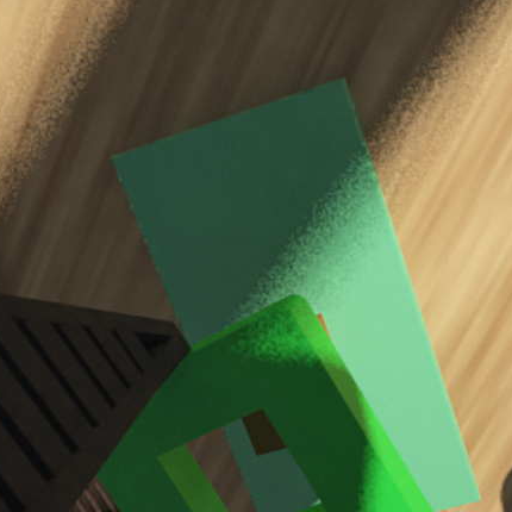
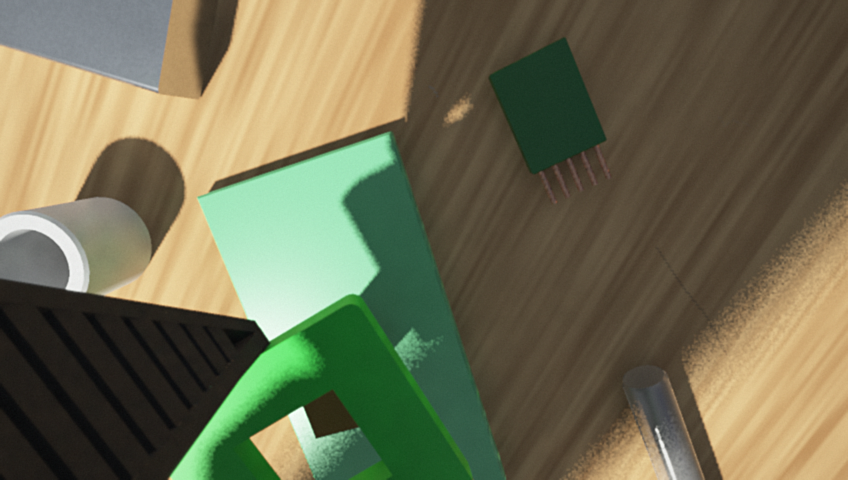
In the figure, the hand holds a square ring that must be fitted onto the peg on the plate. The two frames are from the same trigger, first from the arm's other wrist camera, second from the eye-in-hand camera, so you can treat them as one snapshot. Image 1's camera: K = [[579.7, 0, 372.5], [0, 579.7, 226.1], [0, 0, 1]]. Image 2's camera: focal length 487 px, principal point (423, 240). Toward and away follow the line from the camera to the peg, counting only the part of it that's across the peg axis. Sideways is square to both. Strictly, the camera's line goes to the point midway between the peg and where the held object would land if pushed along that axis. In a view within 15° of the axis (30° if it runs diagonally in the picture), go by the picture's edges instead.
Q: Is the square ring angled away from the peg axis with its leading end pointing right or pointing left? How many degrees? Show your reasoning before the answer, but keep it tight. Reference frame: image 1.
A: Leading end at (259, 462)
10 mm back along its center line: (230, 511)
If it were straight, that would be at (240, 510)
The difference has a component of 9.6 px left
At about 7.74 px/mm, that's 9.6 / 7.74 = 1.2 mm
Its back end leans asin(1.2 / 10) = 7° that way, so its leading end points right
Answer: 7° right
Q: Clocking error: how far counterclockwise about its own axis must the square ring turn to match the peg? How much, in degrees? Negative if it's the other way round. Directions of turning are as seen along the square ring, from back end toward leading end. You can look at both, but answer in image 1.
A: -12
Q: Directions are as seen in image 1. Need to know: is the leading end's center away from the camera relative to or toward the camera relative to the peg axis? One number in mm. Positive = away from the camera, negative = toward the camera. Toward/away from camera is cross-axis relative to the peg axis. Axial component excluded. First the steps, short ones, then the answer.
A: Image 1: leading end at (259, 462), peg at (276, 418)
Image 2: leading end at (318, 441), peg at (332, 407)
Let g be the gap along the axis, d the offset away from image 1's camera, and s the offset to the right in image 1
s ≈ 0.0 mm
In image 1 it looks 6.5 mm out along the axis: 0.54 g + 0.84 d = 6.5
In image 2 it looks 5.9 mm out along the axis: 0.55 g - 0.83 d + 0.02 s = 5.9
Solving: g = 11.4 mm, d = 0.4 mm
Answer: 0.4
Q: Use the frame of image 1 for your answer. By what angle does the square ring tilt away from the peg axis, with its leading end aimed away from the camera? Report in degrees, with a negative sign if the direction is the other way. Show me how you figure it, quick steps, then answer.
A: Leading end at (259, 462)
10 mm back along its center line: (230, 511)
If it were straight, that would be at (240, 510)
The difference has a component of 5.0 px away from the camera
At about 6.65 px/mm, that's 5.0 / 6.65 = 0.8 mm
Its back end leans asin(0.8 / 10) = 5° that way, so its leading end points toward the camera
Answer: -5
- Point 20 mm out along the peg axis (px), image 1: (245, 500)
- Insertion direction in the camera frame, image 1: [0.04, -0.21, 0.98]
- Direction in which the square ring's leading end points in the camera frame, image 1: [0.19, -0.23, 0.95]
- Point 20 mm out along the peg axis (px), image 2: (303, 477)
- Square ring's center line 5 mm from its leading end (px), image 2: (315, 459)
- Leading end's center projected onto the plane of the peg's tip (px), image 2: (333, 405)
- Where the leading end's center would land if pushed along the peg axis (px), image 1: (275, 420)
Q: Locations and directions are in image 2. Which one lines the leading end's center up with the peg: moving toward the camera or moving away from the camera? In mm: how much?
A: 0.5 mm away
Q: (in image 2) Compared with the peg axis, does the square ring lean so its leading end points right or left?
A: Left
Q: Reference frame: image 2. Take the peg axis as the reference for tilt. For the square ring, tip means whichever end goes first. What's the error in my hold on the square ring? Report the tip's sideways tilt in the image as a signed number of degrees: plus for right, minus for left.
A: -7°
